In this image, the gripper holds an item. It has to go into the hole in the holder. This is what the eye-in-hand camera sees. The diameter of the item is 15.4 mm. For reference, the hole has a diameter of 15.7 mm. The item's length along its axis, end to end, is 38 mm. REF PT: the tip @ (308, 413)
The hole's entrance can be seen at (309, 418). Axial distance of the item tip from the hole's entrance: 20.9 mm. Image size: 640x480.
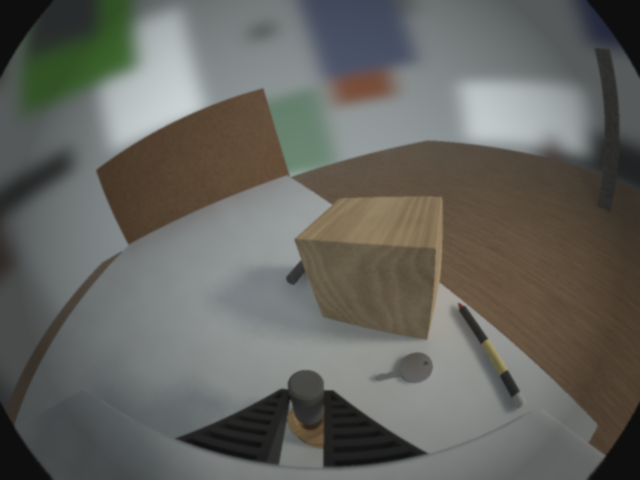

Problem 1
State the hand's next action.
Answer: Swing the item's tail end 15° to the left and 3° toward the bottom of the picture, pivoting on its tip. Move the item 6.1 mm to the left and 2.7 mm toward the top of the picture. Then guide it straight in.
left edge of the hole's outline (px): (297, 418)
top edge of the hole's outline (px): (309, 407)
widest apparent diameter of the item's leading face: 24 px
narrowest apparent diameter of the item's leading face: 20 px
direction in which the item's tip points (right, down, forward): [-0.01, 0.91, 0.43]
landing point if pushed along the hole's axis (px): (318, 421)
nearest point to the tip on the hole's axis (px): (298, 409)
